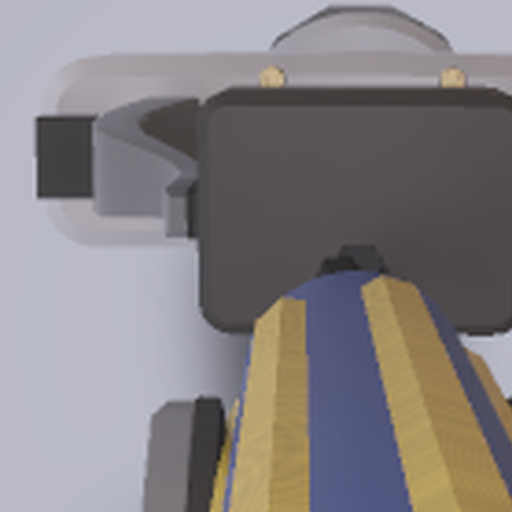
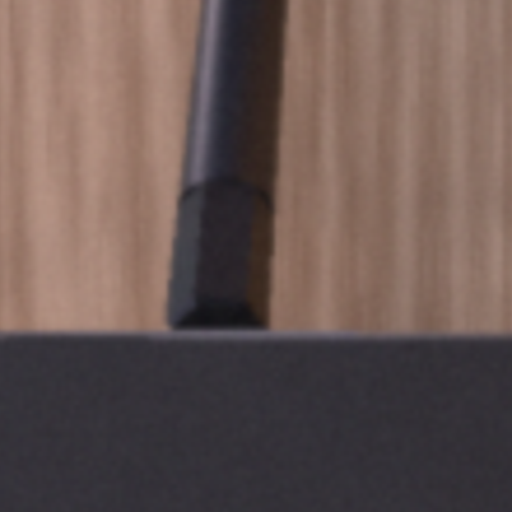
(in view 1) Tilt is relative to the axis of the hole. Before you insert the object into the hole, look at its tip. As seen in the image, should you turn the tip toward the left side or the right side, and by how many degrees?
The right side, 3 degrees
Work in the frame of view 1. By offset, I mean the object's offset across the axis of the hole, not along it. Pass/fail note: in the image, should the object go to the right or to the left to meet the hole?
To the right
